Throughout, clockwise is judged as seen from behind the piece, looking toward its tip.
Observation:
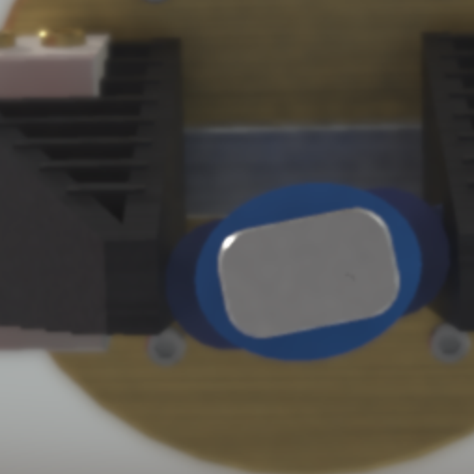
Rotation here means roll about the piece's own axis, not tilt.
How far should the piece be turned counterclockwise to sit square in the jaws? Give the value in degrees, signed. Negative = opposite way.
10
